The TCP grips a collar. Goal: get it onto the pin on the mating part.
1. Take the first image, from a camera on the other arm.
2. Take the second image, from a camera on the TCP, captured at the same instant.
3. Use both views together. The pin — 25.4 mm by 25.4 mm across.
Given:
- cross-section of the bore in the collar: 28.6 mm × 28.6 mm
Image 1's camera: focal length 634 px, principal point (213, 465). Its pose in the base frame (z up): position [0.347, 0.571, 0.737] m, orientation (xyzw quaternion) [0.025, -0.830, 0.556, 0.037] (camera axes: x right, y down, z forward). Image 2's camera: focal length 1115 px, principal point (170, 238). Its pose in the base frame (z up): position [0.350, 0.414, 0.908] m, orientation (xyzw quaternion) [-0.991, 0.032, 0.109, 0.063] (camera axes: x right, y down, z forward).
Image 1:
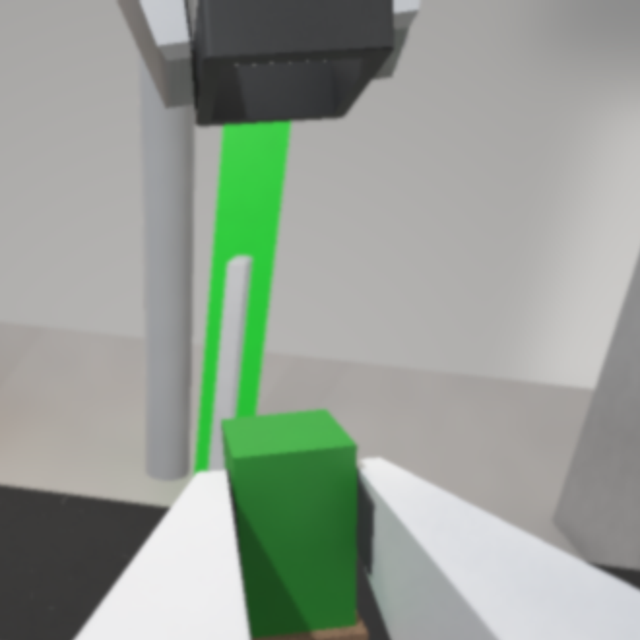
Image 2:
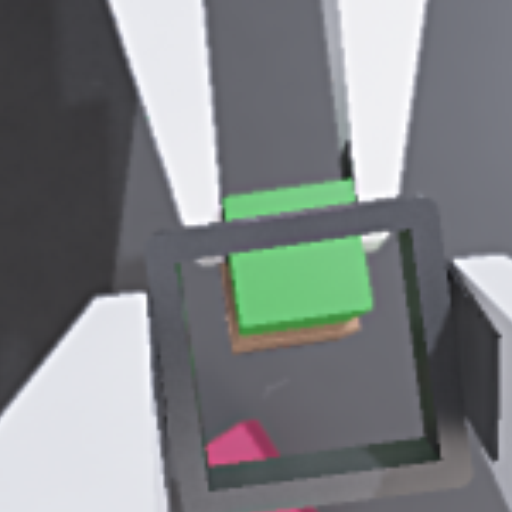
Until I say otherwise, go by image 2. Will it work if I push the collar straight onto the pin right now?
No. Tilt the collar's tail end 12° toward the top of the picture, pivoting on its leading end. Move the collar 3.5 mm to the right and 20.3 mm toward the top of the picture. Then slide it straight on.
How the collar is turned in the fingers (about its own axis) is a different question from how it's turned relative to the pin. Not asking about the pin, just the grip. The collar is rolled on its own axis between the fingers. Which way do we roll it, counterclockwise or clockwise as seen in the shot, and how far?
Clockwise, 2°
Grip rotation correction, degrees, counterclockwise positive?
-2°
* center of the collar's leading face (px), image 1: (283, 92)
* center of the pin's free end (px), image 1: (283, 431)
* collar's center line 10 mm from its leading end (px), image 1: (280, 40)
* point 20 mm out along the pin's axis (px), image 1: (280, 340)
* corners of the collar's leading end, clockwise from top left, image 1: (203, 58), (397, 48), (344, 118), (194, 127)
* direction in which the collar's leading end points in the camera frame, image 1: [0.08, 0.98, 0.18]
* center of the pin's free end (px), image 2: (297, 252)
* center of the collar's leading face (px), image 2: (301, 345)
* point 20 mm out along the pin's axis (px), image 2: (303, 239)
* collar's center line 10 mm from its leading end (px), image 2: (307, 359)
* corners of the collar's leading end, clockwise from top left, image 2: (147, 231), (419, 192), (454, 459), (187, 494)
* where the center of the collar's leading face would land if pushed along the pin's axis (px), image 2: (280, 358)
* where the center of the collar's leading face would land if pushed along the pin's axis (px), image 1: (293, 403)
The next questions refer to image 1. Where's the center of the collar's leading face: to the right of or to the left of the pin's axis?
right
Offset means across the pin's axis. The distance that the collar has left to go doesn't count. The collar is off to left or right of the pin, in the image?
Right
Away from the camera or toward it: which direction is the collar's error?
Away from the camera.
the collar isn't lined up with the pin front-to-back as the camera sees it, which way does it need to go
forward, toward the camera
